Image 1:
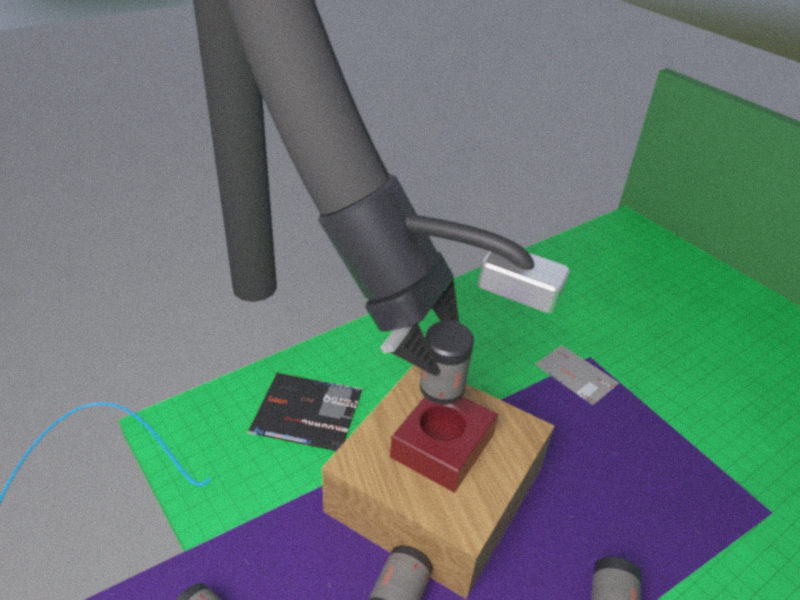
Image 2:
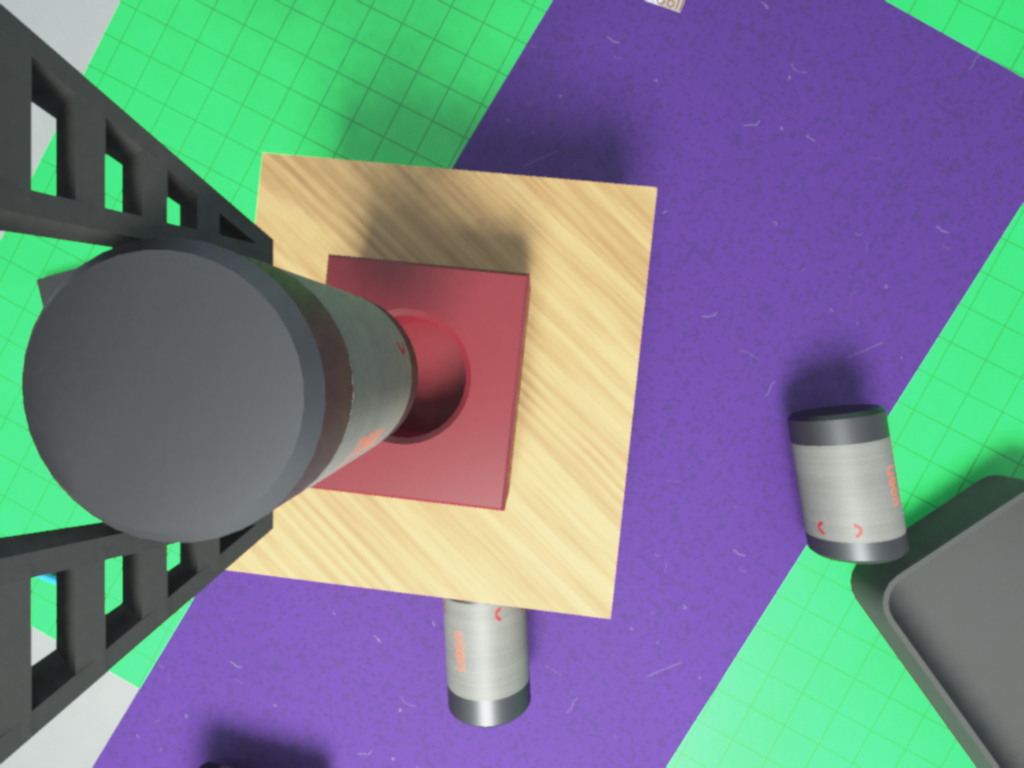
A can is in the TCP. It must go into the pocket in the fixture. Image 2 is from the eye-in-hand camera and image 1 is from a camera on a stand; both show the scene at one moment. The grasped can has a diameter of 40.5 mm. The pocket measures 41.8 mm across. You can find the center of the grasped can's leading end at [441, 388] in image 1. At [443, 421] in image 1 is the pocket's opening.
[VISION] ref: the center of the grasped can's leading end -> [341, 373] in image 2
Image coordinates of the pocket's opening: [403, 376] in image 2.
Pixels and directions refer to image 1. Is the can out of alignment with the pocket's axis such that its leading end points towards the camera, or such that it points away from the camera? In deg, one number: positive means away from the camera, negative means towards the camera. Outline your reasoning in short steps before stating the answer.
If it were straight, the can would be seen about 44° from end-on
It's seen about 40° from end-on
Its tail end leans 44 - 40 = 4° towards the camera, so its leading end points away from the camera
Answer: 4
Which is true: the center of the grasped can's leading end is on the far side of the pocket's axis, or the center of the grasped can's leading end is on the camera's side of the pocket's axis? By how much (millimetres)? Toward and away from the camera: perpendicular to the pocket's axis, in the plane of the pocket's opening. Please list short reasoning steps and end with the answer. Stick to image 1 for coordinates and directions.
Image 1: leading end at [441, 388], pocket at [443, 421]
Image 2: leading end at [341, 373], pocket at [403, 376]
Let g be the gap along the axis, d the offset away from image 1's camera, and s the offset to the right in image 1
s ≈ -5.2 mm
In image 1 it looks 28.4 mm out along the axis: 0.65 g + 0.76 d = 28.4
In image 2 it looks 0.2 mm across the axis (down is positive): -0.94 d - 0.35 s = 0.2
Solving: g = 41.7 mm, d = 1.7 mm
Answer: Far side, 1.7 mm
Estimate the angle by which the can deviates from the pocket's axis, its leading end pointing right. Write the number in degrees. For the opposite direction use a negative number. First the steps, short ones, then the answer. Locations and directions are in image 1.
Leading end at [441, 388]
50 mm back along its center line: [447, 350]
If it were straight, that would be at [447, 347]
The difference has a component of 0.9 px right
At about 1.19 px/mm, that's 0.9 / 1.19 = 0.8 mm
Its tail end leans asin(0.8 / 50) = 1° that way, so its leading end points left
Answer: -1
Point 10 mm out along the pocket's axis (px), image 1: [444, 413]
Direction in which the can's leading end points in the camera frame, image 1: [-0.06, 0.73, 0.69]
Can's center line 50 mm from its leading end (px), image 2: [235, 385]
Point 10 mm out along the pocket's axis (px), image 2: [395, 376]
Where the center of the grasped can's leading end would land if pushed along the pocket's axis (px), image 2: [387, 376]
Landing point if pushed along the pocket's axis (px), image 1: [437, 418]
